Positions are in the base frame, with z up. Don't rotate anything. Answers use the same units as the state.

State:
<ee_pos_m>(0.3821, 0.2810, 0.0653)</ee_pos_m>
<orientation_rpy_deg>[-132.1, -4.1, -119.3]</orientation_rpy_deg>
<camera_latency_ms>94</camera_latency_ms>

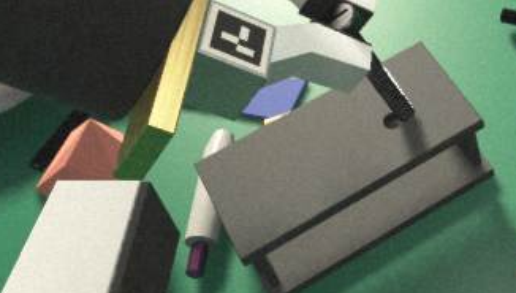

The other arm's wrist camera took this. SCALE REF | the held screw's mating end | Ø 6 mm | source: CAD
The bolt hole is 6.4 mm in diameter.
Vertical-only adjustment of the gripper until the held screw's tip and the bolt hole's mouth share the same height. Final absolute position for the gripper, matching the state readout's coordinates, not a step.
(0.3821, 0.2810, 0.0644)
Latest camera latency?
94 ms
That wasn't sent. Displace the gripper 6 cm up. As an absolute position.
(0.3821, 0.2810, 0.1253)
